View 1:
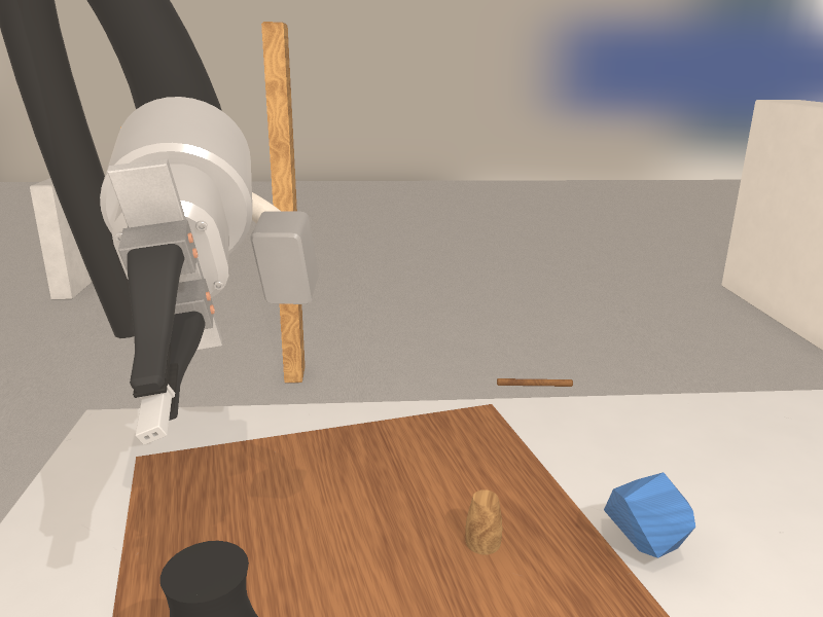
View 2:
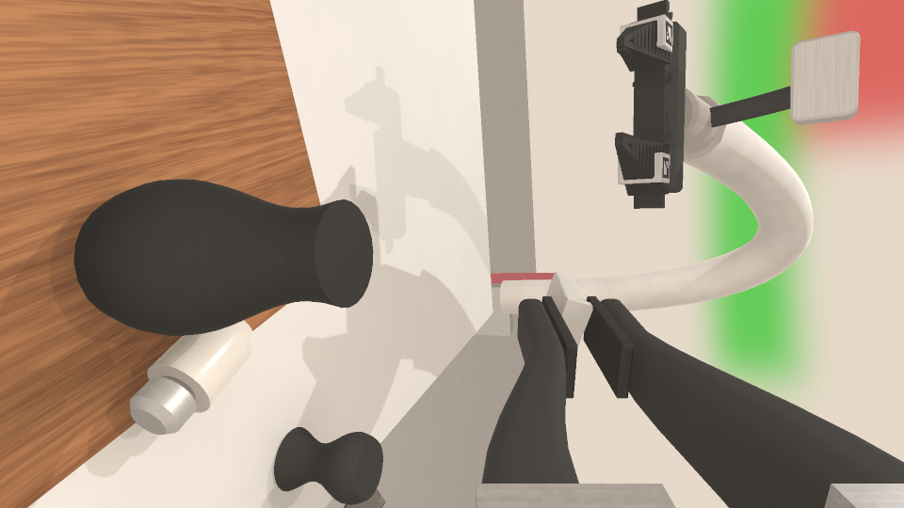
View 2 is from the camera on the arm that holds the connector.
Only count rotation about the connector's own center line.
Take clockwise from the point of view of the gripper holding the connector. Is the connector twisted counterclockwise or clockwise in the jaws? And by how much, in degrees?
15° clockwise

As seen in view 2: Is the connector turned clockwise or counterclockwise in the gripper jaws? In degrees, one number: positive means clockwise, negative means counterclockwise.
15

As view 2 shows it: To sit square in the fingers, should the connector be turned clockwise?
no

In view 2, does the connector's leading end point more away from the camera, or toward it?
away
